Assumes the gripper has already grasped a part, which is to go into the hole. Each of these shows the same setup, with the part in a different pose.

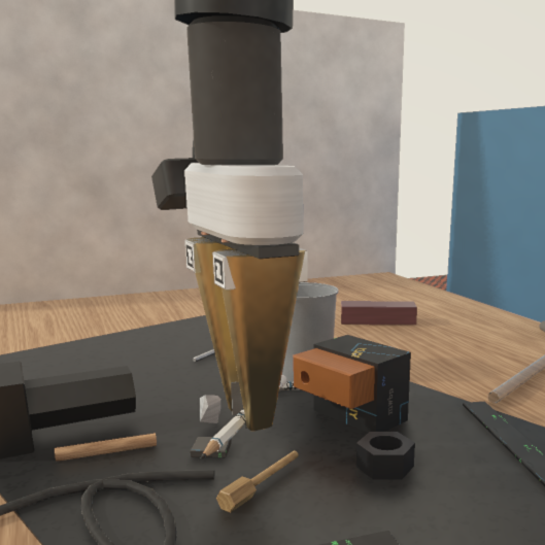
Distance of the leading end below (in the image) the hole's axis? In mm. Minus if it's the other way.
-4

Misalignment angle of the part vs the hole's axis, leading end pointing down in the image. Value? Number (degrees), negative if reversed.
-12
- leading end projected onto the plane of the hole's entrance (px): (304, 372)
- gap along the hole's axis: 21 mm

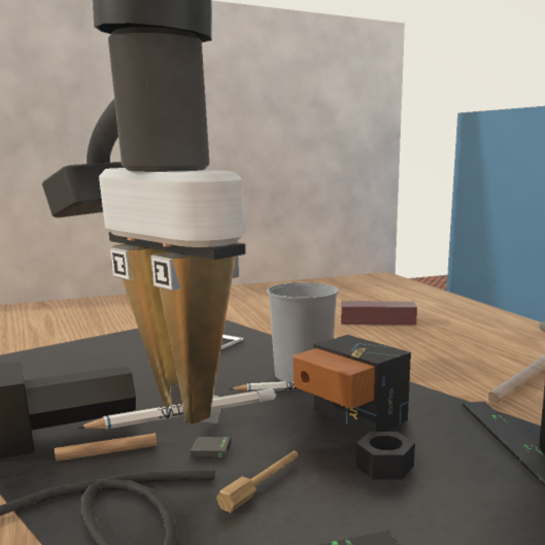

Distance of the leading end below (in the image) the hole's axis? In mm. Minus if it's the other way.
4

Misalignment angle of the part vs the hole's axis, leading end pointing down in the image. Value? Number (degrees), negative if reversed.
8
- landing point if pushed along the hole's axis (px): (312, 380)
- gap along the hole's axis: 36 mm

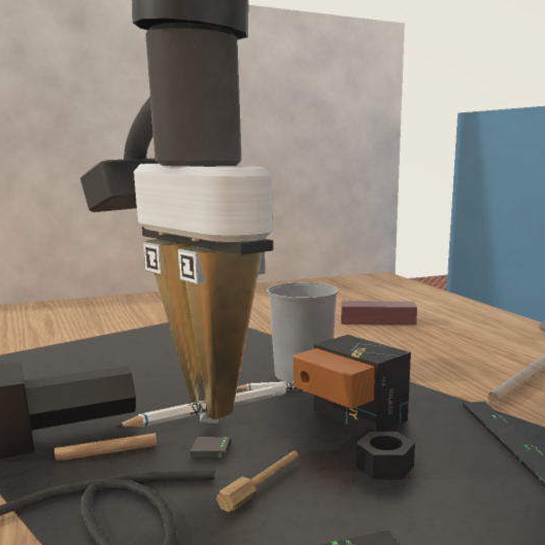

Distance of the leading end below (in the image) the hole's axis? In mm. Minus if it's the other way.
3

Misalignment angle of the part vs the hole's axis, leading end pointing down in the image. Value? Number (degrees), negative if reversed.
5
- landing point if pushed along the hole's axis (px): (306, 381)
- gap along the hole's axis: 22 mm

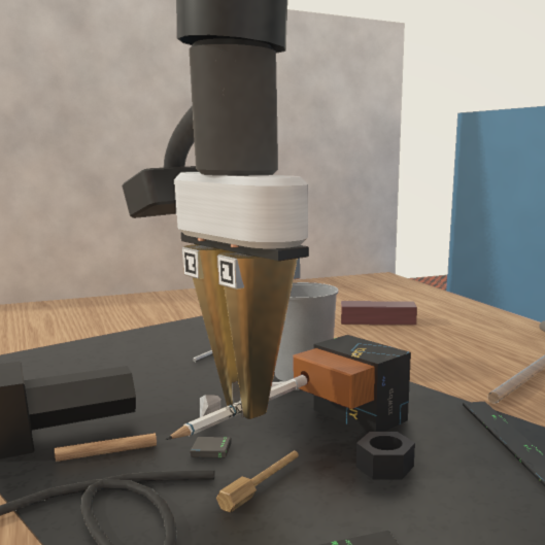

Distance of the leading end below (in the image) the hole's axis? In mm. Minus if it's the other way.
1

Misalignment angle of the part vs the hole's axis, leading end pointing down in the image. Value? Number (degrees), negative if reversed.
-3
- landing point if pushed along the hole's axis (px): (304, 379)
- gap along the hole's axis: 1 mm

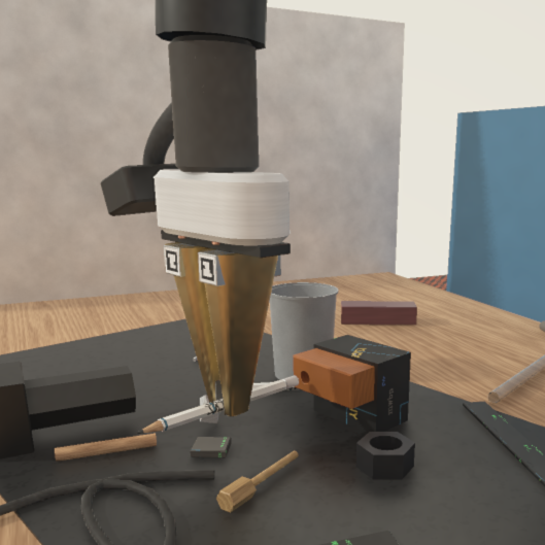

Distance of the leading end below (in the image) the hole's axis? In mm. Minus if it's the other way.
0

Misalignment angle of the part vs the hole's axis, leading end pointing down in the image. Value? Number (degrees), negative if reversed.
0
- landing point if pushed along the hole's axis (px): (304, 377)
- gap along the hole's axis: 8 mm
